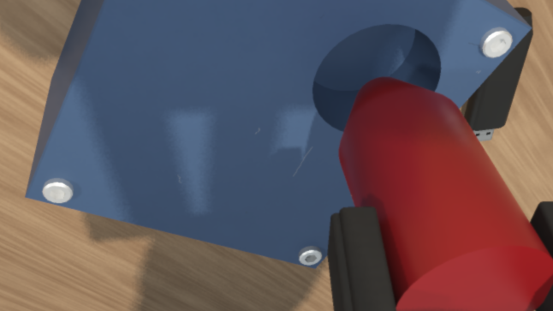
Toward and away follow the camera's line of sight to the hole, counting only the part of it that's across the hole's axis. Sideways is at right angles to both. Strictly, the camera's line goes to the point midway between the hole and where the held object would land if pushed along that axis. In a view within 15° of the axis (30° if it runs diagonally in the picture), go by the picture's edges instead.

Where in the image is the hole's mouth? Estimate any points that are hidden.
(377, 83)
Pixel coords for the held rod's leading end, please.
(380, 97)
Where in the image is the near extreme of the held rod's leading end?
(371, 79)
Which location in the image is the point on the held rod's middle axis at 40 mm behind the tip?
(452, 252)
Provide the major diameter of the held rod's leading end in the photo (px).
51 px
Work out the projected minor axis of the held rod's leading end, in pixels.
38 px
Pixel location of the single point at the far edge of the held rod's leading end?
(387, 114)
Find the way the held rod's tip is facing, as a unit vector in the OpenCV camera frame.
[-0.16, -0.68, 0.71]
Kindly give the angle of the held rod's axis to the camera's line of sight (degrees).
40 degrees
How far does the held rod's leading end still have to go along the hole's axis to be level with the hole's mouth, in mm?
2.8 mm
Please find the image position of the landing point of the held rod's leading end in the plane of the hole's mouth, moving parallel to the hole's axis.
(376, 89)
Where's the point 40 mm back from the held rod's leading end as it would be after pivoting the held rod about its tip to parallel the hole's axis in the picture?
(452, 252)
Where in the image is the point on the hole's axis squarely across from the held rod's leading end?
(380, 91)
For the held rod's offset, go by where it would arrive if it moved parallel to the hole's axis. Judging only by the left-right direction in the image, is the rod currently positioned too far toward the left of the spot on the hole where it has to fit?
Yes
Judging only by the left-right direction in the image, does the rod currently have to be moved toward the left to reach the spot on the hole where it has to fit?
No
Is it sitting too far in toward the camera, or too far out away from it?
Too far out away from it
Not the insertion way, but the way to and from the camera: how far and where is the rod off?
1.3 mm too far from the camera
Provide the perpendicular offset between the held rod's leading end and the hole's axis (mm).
1.5 mm
